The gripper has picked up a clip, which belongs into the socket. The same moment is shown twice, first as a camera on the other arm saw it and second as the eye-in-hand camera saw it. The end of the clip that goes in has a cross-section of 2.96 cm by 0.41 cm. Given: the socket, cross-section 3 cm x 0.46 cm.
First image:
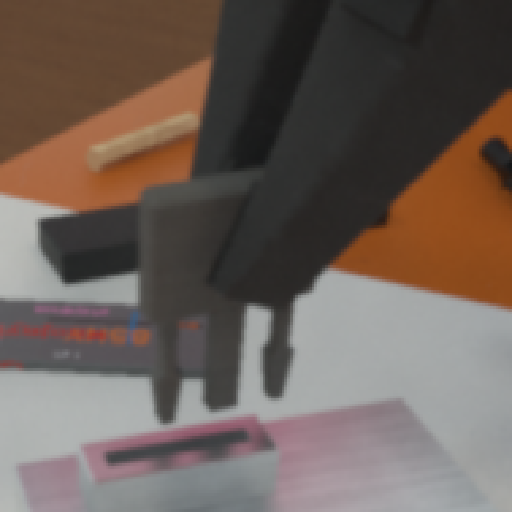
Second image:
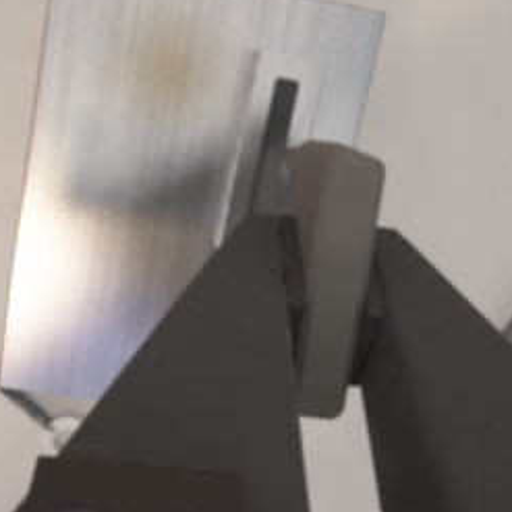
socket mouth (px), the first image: (178, 446)
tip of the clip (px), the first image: (219, 405)
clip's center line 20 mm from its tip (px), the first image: (226, 319)
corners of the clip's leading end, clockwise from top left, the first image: (154, 413), (274, 386), (283, 397), (161, 425)
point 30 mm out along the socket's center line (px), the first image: (182, 313)
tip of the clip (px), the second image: (286, 221)
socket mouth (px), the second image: (270, 160)
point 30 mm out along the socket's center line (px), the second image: (298, 183)
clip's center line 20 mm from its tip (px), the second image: (302, 245)
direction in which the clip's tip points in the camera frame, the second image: [0.01, -0.25, 0.97]
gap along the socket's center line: 0.48 cm
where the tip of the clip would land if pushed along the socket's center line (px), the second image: (282, 216)
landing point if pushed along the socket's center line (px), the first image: (218, 425)
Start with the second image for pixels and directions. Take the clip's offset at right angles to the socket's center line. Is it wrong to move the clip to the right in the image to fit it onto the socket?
Yes
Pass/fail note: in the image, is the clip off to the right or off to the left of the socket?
Off to the right
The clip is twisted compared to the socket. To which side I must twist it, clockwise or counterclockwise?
Clockwise
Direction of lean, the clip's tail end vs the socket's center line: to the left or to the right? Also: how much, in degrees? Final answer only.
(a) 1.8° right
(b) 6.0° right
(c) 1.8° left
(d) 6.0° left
c
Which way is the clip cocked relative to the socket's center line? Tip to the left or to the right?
right
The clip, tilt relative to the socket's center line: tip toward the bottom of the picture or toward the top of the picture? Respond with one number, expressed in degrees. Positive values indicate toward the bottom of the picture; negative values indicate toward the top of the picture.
0.5
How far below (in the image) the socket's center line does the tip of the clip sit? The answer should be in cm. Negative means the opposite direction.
1.08
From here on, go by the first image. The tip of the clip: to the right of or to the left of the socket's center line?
right
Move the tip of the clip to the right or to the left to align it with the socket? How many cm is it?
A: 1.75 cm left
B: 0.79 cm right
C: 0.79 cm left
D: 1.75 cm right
C
